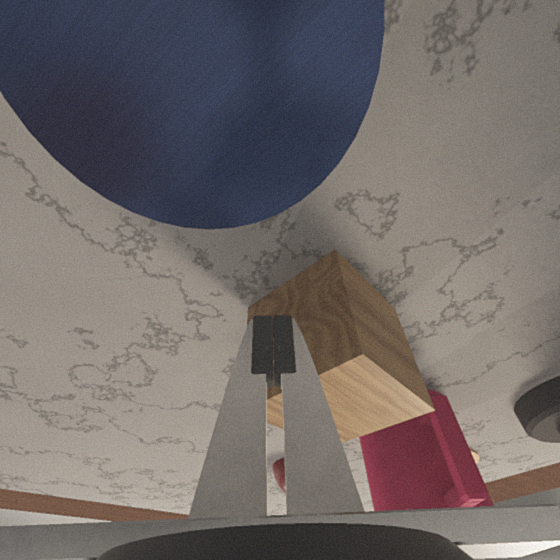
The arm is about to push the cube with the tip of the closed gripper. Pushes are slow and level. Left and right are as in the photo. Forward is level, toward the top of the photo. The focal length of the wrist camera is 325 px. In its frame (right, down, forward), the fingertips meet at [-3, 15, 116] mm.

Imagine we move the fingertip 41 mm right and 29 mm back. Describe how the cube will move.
It slides, and turns clockwise by about 40° (seen from above).

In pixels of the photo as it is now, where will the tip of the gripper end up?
[370, 365]

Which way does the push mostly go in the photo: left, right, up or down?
right

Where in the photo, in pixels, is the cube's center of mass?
[330, 352]

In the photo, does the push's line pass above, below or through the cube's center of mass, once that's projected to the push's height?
Above it

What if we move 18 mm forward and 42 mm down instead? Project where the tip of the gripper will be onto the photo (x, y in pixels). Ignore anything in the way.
[270, 216]

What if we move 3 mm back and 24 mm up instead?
[274, 390]
